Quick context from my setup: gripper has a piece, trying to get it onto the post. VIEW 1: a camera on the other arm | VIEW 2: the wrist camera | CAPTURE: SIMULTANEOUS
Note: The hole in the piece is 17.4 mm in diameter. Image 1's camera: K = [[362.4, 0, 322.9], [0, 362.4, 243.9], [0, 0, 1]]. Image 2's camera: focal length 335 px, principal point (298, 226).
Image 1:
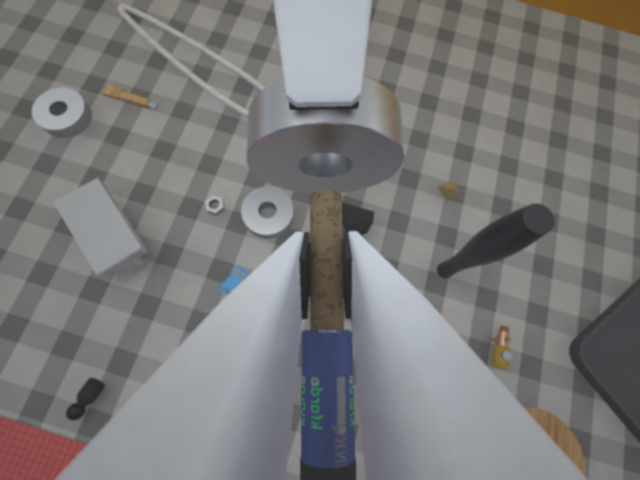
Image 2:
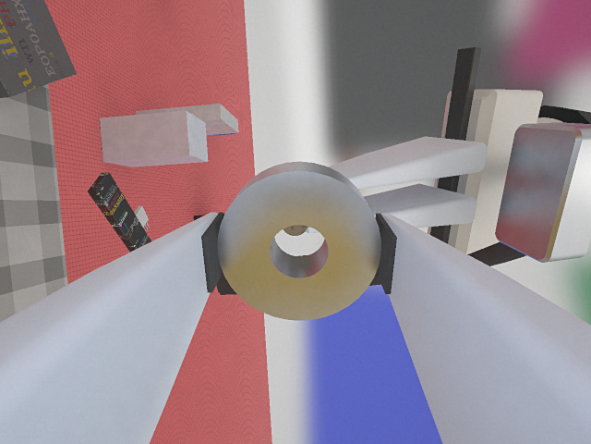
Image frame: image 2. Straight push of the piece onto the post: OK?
Yes. It's lined up and straight, so guide it straight on.
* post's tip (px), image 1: (325, 195)
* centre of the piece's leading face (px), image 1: (325, 165)
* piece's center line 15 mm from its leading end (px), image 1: (324, 122)
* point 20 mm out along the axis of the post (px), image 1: (325, 137)
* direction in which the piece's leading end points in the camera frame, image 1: [0.01, 0.97, -0.23]
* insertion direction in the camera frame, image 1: [0.01, 0.97, -0.22]
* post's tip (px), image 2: (294, 223)
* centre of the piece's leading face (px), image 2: (299, 233)
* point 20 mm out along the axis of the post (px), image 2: (293, 245)
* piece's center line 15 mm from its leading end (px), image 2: (299, 252)
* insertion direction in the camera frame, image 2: [0.01, -0.35, 0.94]
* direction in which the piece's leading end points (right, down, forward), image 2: [0.02, -0.36, 0.93]
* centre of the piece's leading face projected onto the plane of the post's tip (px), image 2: (299, 223)
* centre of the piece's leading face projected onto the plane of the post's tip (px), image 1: (325, 193)
